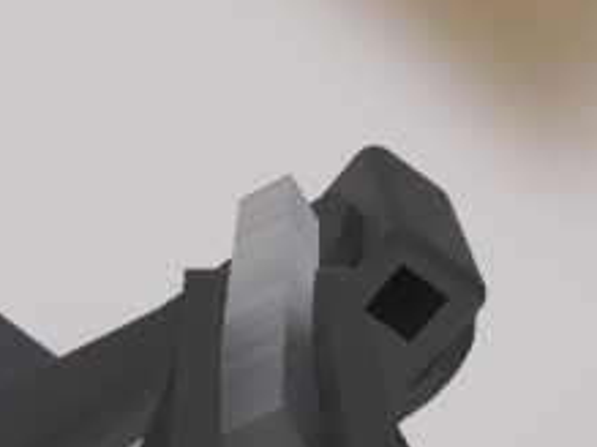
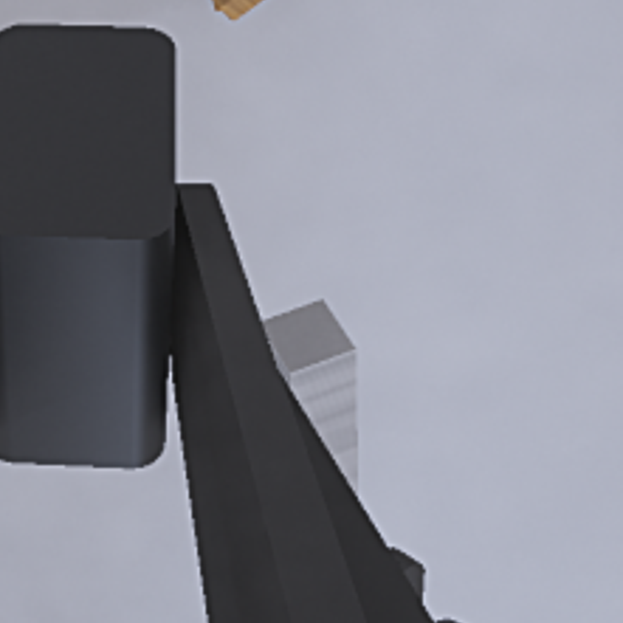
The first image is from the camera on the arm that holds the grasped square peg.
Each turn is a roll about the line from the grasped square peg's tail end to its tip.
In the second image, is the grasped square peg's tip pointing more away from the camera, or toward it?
toward

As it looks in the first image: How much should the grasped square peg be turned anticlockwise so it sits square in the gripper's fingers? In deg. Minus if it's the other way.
-29

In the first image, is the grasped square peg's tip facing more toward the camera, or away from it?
away

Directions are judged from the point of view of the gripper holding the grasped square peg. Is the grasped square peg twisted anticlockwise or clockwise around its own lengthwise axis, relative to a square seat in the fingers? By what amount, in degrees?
29° anticlockwise

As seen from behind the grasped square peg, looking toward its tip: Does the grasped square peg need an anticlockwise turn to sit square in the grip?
no
